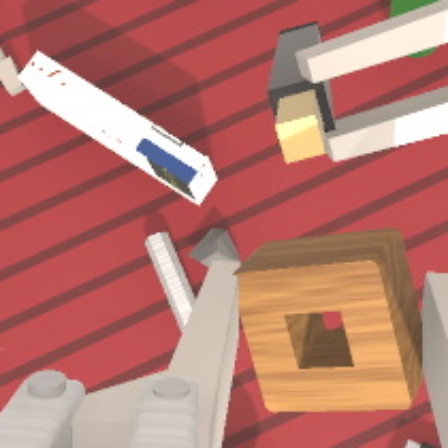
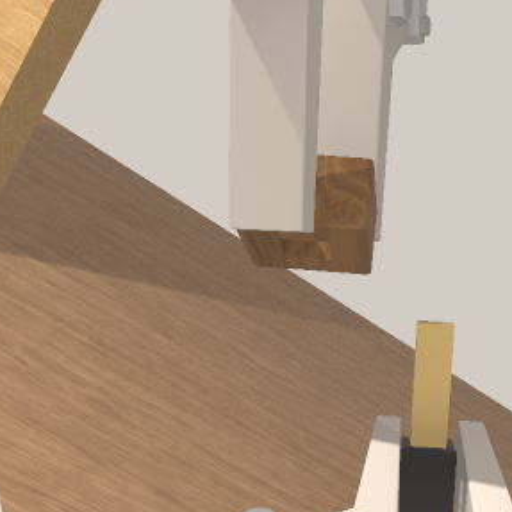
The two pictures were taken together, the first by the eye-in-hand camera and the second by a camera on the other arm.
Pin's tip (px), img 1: [300, 139]
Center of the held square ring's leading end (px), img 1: [345, 302]
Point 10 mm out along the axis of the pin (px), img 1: [300, 153]
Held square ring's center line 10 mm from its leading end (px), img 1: [327, 328]
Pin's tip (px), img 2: [435, 322]
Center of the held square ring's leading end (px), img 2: [305, 249]
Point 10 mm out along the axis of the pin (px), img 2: [438, 274]
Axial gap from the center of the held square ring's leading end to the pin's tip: 13.5 mm
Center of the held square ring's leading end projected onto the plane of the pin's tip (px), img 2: [302, 315]
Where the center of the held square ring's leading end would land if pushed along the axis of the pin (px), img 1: [342, 274]

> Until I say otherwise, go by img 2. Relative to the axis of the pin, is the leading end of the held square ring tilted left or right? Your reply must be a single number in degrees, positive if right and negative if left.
-2

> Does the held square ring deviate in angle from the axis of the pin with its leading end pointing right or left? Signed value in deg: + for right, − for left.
-2

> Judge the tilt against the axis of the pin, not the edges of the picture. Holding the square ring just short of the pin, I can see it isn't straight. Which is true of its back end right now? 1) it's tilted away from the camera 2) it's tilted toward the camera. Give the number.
1

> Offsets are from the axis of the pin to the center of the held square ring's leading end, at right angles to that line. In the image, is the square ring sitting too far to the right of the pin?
No

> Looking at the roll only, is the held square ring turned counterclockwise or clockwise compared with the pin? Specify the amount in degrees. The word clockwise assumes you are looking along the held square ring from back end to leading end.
1 degree clockwise

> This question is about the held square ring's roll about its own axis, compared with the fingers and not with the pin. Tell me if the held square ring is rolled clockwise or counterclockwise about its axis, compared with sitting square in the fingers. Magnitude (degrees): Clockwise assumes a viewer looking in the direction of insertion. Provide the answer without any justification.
18 degrees counterclockwise

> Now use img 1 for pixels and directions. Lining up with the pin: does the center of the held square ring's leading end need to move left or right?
Left

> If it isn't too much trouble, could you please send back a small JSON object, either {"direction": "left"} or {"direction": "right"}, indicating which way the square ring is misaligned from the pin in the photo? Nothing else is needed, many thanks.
{"direction": "right"}
